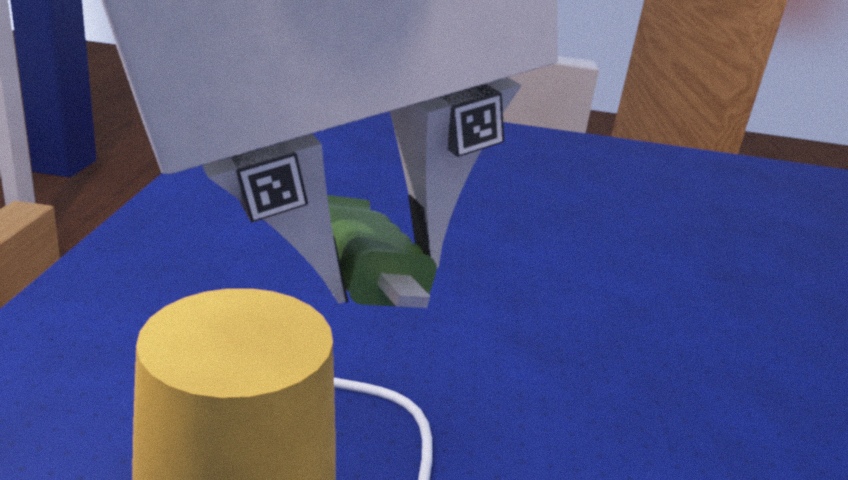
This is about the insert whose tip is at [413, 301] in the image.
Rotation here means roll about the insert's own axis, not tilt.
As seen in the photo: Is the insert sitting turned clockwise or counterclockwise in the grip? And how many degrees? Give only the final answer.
26° clockwise

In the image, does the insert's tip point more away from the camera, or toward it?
toward

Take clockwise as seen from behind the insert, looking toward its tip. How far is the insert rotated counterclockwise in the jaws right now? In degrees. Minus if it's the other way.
26
